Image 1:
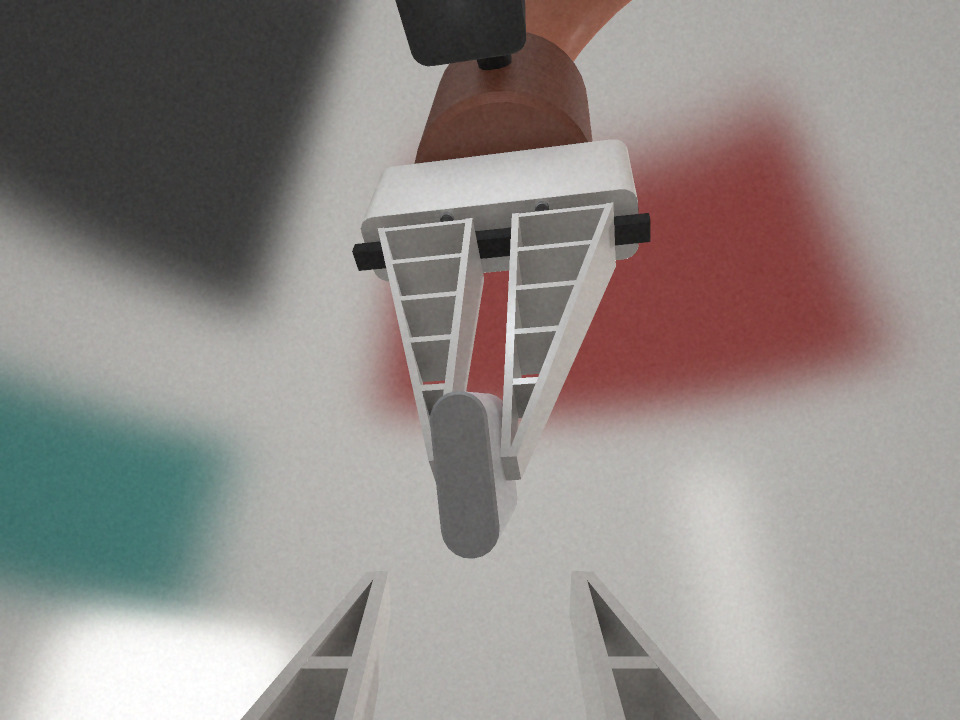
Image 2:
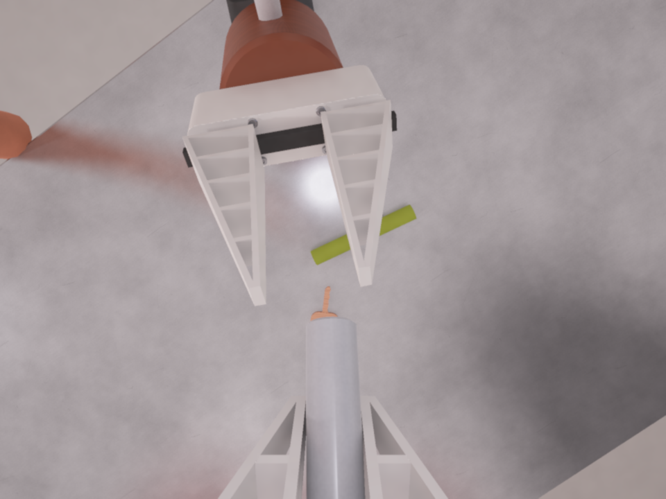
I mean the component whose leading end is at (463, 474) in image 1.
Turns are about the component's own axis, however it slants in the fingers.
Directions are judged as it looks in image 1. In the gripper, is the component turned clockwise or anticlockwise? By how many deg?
Anticlockwise, 3°
